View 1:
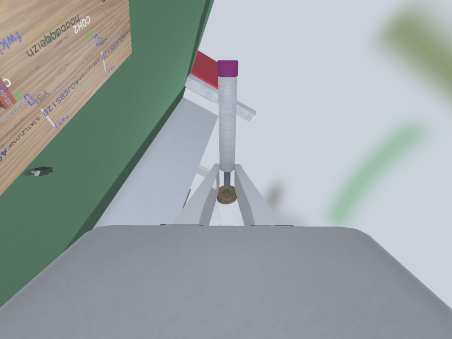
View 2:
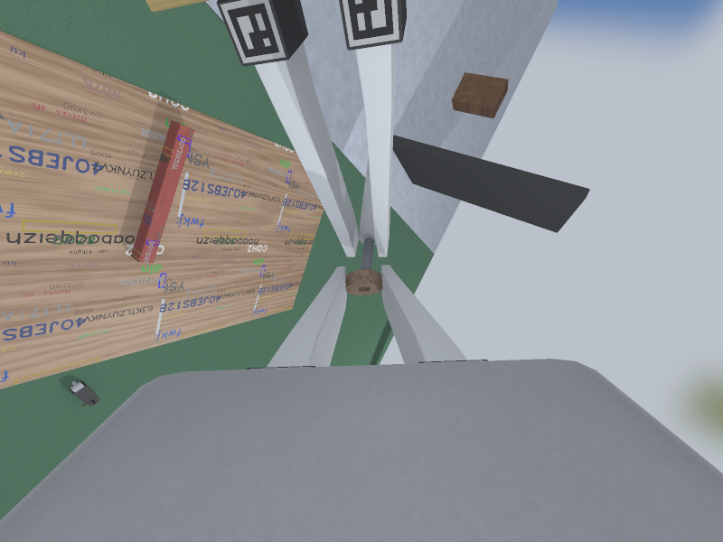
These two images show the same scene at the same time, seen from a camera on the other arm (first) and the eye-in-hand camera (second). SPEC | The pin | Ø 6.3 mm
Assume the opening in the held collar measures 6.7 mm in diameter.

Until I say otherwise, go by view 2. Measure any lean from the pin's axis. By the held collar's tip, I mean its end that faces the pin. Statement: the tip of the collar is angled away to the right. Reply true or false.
false
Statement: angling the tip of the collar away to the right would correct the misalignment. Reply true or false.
true
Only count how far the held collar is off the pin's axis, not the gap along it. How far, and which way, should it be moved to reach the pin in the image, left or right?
1.0 mm right
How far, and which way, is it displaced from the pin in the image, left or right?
1.0 mm left
